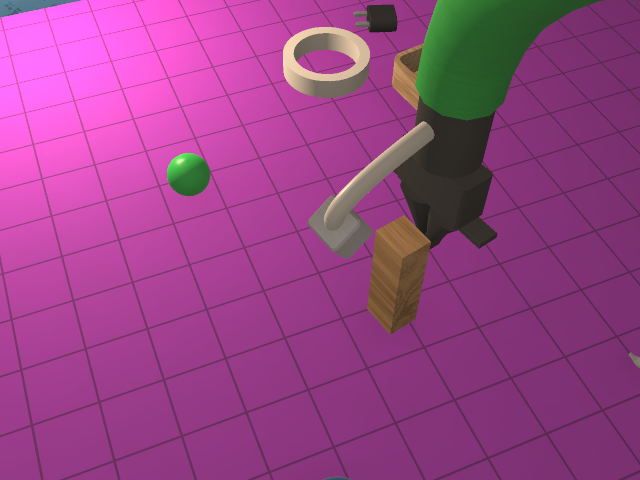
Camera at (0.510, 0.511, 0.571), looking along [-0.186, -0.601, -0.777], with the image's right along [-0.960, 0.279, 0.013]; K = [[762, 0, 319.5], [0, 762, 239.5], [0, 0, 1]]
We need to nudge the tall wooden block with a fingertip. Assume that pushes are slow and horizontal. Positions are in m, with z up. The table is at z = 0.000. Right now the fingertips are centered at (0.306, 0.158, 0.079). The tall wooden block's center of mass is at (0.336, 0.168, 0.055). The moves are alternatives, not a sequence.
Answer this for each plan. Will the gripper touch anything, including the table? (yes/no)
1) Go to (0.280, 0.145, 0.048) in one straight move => no
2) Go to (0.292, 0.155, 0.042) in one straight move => no
